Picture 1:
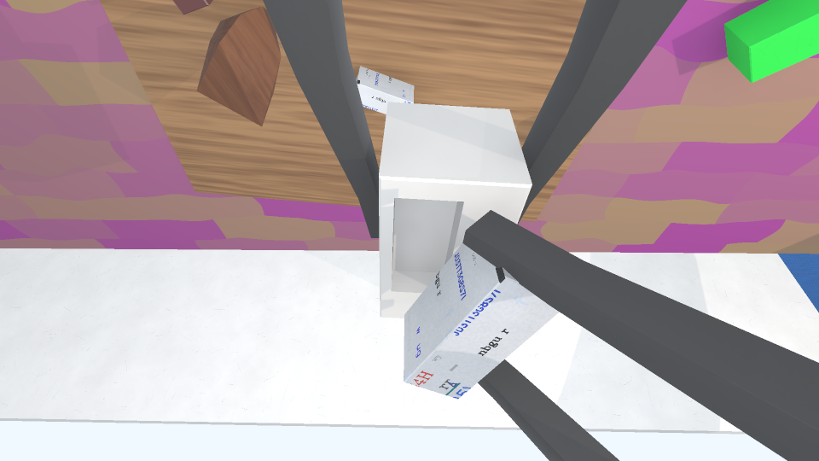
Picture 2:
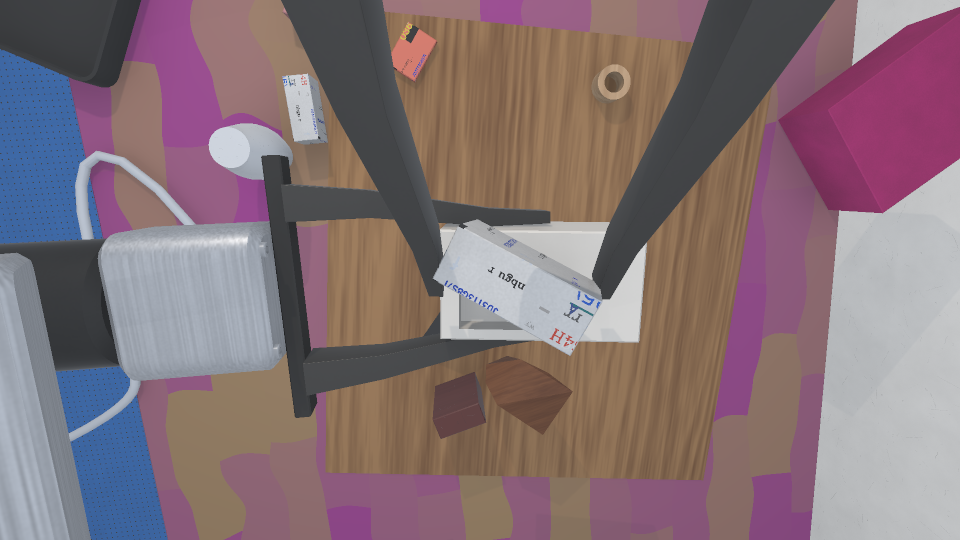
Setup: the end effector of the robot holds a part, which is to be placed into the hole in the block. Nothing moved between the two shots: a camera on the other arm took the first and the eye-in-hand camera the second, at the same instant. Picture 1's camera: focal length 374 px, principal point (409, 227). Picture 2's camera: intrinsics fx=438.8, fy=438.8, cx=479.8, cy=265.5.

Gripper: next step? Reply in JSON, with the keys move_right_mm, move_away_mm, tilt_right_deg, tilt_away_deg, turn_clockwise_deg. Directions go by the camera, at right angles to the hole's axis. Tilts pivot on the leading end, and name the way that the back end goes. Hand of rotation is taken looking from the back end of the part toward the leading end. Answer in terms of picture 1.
{"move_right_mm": -12.4, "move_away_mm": -1.5, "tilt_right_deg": -2, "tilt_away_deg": 11, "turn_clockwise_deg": -26}

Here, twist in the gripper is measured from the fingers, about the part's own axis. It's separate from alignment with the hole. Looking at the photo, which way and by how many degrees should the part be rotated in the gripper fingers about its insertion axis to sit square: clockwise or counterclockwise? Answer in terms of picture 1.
counterclockwise, 26.0°

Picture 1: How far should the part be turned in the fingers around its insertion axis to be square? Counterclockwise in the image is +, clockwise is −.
26.0°

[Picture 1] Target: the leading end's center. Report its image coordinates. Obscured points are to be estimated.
(466, 279)

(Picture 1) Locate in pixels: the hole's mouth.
(422, 252)

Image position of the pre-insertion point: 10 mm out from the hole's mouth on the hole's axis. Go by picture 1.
(422, 280)

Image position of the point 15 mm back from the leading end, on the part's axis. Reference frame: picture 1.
(473, 320)

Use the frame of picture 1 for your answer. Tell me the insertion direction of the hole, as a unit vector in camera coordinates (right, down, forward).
[0.02, -0.73, 0.68]

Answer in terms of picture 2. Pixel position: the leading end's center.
(524, 274)

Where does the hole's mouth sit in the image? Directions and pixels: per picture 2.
(522, 304)

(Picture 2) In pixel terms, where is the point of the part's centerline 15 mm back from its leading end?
(518, 284)

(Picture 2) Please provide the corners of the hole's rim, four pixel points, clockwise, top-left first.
(458, 277), (588, 279), (586, 331), (458, 328)

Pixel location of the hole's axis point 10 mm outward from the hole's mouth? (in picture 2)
(525, 313)

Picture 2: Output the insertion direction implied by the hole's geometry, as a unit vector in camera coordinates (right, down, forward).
[0.03, -0.19, 0.98]

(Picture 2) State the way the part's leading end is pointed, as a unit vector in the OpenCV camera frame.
[0.22, -0.17, 0.96]

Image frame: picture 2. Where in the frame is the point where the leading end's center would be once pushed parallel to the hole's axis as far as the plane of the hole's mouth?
(522, 268)

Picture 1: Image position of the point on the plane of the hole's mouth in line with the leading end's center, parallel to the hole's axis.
(463, 254)
